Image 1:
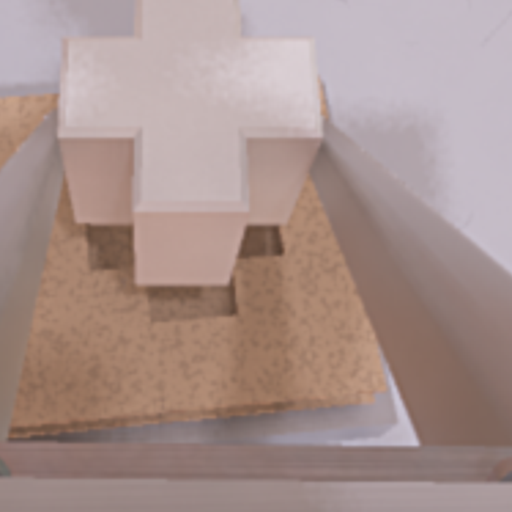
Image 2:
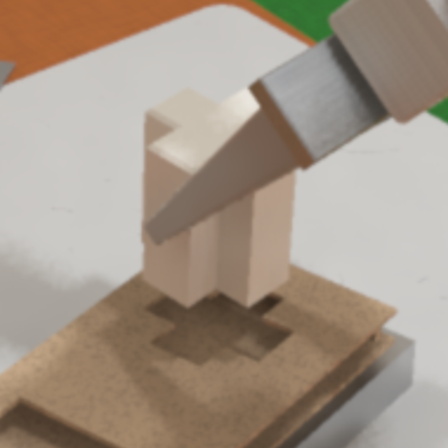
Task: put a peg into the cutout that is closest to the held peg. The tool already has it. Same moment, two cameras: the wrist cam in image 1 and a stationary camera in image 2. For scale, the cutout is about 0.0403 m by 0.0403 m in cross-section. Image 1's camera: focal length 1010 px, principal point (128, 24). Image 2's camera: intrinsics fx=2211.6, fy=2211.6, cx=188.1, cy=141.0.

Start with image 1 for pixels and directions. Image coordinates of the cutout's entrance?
(182, 221)
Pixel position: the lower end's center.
(180, 183)
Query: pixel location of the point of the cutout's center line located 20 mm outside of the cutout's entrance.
(189, 184)
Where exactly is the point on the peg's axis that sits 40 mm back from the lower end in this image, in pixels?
(187, 100)
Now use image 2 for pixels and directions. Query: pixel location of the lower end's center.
(214, 264)
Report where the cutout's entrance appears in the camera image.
(218, 320)
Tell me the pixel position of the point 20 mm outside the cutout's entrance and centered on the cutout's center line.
(219, 261)
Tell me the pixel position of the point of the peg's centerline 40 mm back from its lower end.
(219, 146)
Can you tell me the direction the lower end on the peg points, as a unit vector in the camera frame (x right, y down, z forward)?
[-0.03, 0.81, 0.58]
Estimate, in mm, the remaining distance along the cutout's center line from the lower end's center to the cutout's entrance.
19.5 mm
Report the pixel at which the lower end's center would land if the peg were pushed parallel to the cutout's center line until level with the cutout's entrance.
(213, 322)
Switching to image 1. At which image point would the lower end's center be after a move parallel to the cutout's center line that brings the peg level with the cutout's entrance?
(174, 219)
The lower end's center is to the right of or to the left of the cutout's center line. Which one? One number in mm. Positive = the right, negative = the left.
-1.8
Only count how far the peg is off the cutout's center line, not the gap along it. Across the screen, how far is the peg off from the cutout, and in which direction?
1.8 mm to the left
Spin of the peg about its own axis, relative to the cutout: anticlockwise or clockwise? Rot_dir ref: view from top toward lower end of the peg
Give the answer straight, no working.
clockwise
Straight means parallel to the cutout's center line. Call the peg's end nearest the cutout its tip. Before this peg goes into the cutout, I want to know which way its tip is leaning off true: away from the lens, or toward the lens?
Away from the lens
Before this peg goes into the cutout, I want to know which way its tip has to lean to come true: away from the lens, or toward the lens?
Toward the lens
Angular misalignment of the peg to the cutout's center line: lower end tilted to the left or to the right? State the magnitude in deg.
right, 1 deg
